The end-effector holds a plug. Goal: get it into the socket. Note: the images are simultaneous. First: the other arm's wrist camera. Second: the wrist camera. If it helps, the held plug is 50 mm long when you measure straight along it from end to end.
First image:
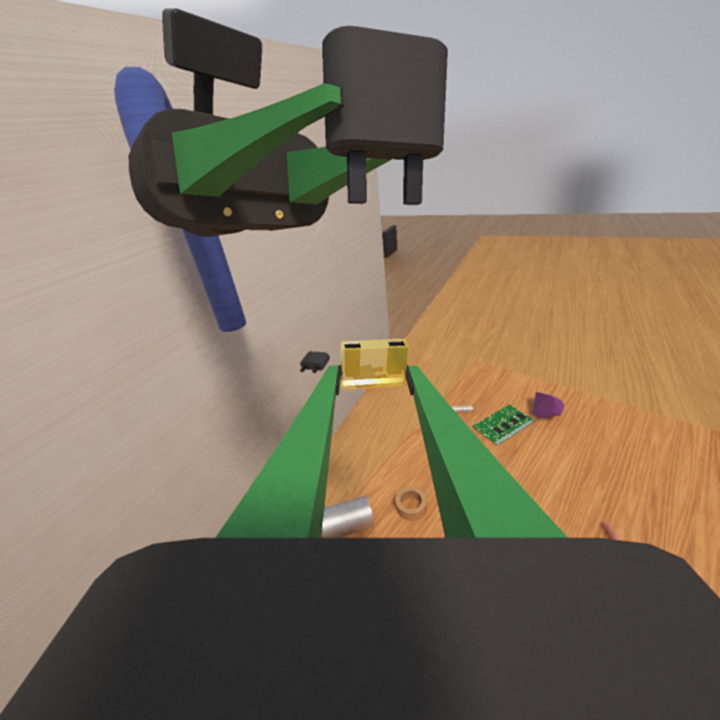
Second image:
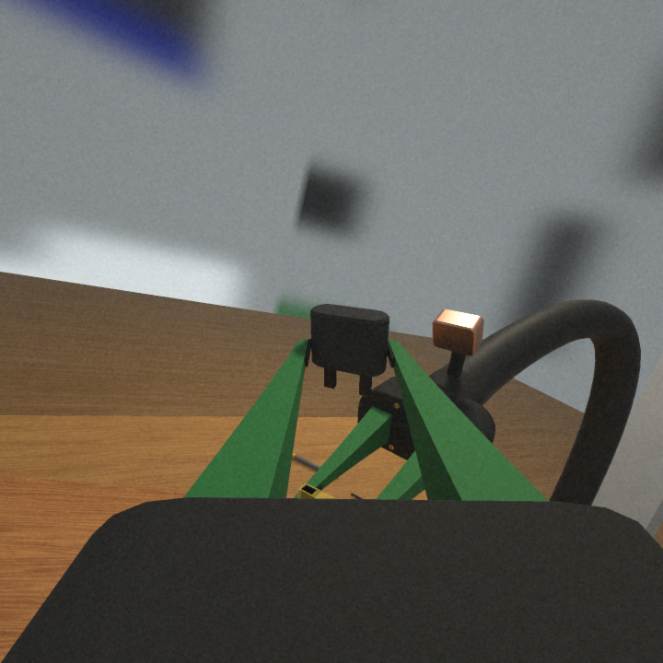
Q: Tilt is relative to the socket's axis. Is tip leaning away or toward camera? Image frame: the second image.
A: away
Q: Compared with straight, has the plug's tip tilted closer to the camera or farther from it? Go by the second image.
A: Farther from the camera.
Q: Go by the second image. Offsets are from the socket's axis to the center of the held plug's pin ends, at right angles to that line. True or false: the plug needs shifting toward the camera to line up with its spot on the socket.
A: True
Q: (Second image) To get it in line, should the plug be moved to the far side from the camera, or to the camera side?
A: To the camera side, 7.7 mm.
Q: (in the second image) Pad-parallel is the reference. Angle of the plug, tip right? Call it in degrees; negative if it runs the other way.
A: 0
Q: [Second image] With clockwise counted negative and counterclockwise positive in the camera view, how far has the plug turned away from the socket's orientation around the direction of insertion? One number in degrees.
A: +8°
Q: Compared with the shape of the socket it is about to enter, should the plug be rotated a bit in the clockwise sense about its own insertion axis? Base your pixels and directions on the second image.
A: Yes
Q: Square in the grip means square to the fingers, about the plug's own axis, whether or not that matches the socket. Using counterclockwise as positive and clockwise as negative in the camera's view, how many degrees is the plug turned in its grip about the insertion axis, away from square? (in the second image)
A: -22°
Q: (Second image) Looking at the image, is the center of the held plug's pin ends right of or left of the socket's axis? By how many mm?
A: right, 3.8 mm
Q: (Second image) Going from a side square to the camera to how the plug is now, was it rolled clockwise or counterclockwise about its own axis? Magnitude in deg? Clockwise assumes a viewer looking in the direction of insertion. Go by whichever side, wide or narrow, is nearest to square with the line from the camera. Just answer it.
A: clockwise, 20°
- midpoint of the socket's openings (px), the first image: [374, 344]
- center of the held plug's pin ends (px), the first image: [385, 204]
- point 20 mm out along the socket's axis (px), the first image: [376, 306]
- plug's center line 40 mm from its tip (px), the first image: [386, 78]
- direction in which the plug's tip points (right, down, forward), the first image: [0.01, 0.96, 0.28]
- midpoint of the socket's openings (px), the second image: [324, 497]
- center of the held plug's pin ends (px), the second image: [347, 390]
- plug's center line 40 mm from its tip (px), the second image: [348, 328]
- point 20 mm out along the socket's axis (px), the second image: [328, 467]
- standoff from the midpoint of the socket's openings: 65.7 mm
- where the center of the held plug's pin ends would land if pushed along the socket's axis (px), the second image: [331, 490]
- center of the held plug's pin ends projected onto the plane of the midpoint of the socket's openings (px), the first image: [377, 353]
